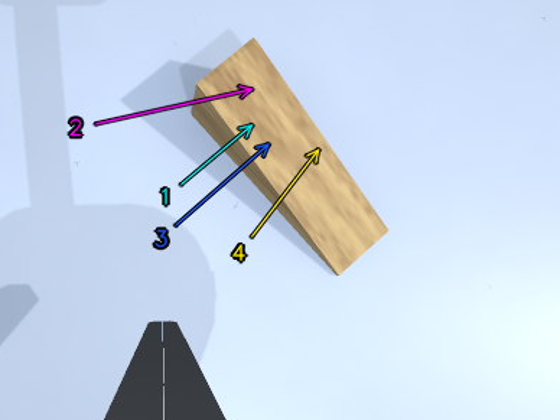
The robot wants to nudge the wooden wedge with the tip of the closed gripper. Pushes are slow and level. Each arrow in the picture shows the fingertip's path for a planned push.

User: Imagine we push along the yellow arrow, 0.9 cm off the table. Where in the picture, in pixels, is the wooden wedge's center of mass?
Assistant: (271, 141)

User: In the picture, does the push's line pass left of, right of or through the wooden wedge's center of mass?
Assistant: Right of it

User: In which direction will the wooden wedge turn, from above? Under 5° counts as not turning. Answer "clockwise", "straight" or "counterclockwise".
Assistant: counterclockwise
